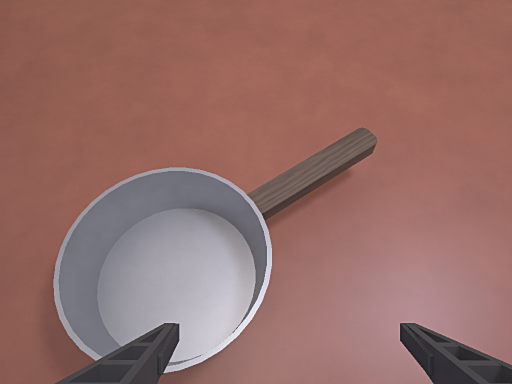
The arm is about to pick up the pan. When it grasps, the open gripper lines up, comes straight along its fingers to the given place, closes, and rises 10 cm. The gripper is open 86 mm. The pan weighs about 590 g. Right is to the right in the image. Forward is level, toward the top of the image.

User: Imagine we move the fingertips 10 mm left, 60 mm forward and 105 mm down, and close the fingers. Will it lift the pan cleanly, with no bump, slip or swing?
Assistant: No

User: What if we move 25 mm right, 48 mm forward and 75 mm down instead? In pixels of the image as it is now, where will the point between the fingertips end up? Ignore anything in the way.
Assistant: (318, 277)

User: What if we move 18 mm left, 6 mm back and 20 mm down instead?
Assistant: (245, 356)

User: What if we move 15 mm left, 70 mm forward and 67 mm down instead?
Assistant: (254, 239)

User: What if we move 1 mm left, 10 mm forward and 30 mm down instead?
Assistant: (282, 322)

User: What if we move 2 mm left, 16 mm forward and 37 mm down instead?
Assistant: (278, 312)

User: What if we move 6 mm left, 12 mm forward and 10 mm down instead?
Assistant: (273, 308)

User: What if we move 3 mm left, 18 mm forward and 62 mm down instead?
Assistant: (275, 321)

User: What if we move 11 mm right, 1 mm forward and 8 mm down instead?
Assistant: (314, 331)
